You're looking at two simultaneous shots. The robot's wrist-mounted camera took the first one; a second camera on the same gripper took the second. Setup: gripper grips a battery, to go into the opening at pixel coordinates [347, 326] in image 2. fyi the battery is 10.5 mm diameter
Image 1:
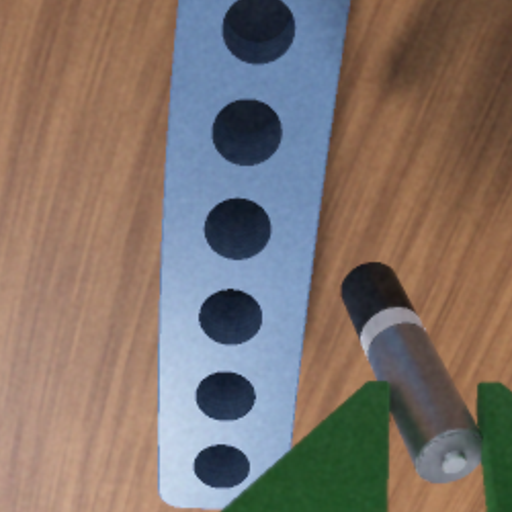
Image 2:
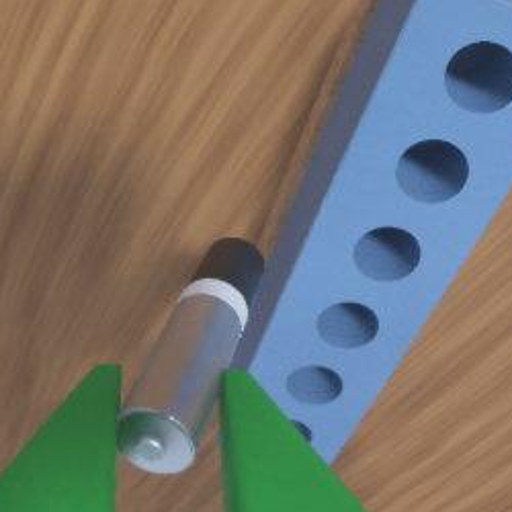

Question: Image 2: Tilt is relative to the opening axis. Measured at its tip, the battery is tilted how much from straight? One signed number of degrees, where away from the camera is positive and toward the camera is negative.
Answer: +7.6°
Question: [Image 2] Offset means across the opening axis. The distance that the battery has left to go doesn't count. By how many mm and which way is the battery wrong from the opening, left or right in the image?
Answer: 20.5 mm left
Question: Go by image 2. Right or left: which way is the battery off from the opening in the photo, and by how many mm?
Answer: Left, 20.5 mm
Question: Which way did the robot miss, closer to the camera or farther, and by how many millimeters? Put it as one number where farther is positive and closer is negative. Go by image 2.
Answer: -14.5 mm
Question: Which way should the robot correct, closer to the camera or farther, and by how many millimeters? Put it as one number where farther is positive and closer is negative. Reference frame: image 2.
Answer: +14.5 mm
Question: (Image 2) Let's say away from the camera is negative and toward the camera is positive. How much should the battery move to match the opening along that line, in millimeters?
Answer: -14.5 mm
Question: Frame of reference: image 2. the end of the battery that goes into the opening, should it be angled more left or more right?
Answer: left
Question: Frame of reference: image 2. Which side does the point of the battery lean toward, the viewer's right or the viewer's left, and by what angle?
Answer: The viewer's right, 6.9°
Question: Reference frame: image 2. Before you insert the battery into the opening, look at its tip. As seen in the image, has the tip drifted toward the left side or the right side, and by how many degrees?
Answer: The right side, 6.9 degrees
